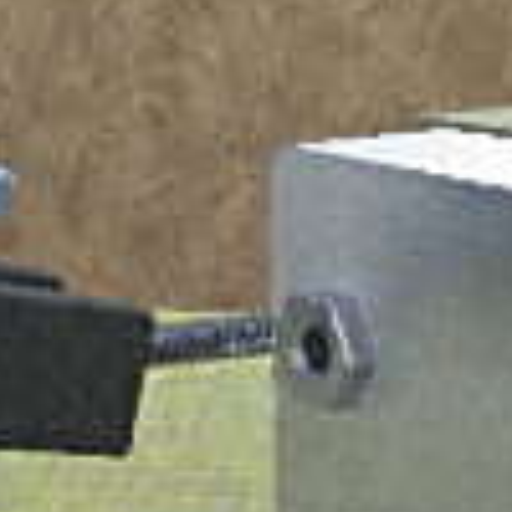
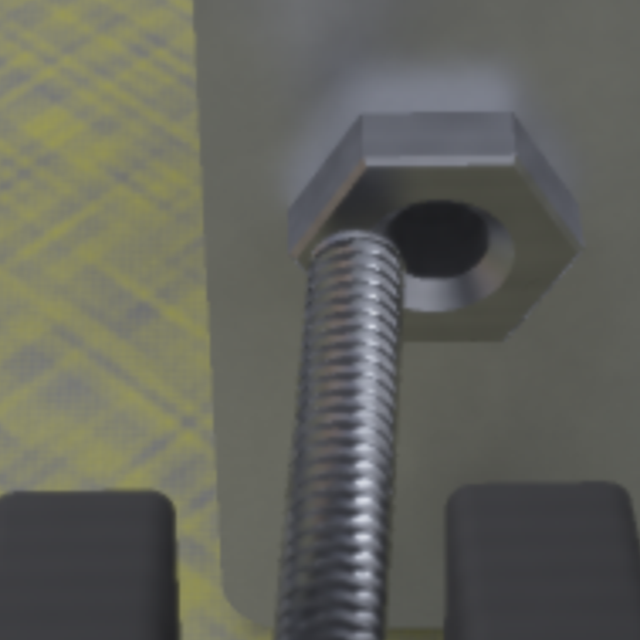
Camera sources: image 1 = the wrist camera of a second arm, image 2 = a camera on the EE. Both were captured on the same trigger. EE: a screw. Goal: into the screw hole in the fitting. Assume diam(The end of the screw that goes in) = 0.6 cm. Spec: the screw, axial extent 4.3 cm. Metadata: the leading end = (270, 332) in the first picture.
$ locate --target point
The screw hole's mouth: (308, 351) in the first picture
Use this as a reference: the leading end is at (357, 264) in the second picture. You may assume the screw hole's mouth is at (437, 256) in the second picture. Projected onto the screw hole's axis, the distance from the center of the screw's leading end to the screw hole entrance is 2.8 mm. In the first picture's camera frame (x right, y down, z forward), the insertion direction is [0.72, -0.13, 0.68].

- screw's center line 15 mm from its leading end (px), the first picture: (173, 344)
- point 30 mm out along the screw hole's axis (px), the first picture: (117, 394)
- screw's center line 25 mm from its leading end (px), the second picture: (334, 575)
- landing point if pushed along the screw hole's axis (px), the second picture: (356, 232)
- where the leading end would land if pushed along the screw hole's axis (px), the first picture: (286, 329)
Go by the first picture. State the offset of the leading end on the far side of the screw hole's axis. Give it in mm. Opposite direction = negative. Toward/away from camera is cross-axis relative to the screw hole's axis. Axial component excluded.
4
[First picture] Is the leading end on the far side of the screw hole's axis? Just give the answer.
yes
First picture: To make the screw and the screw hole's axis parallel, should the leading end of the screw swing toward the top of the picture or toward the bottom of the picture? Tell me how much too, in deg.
up, 4°
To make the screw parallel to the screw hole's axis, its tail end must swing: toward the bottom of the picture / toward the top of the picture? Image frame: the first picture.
down
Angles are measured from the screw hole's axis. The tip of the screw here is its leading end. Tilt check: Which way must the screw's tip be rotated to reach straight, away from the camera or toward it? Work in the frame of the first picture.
The tip must be rotated 3° away from the camera.
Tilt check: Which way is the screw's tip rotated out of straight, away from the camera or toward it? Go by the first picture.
The tip is rotated 3° toward the camera.
